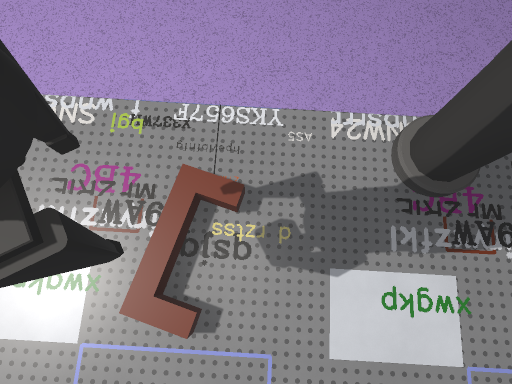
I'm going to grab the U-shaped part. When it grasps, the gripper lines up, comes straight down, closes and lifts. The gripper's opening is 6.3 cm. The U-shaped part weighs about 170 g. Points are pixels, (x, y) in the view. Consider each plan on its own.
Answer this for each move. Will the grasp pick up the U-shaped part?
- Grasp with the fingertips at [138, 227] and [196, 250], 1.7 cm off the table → Yes
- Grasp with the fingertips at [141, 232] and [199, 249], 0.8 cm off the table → Yes
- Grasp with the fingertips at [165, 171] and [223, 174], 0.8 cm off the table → No
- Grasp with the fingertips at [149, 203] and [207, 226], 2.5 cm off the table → Yes
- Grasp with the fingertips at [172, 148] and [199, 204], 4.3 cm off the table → No
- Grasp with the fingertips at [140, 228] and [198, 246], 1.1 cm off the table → Yes
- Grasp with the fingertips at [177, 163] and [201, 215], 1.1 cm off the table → Yes
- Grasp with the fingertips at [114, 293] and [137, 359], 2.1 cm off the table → No
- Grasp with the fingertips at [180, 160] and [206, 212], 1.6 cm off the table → Yes
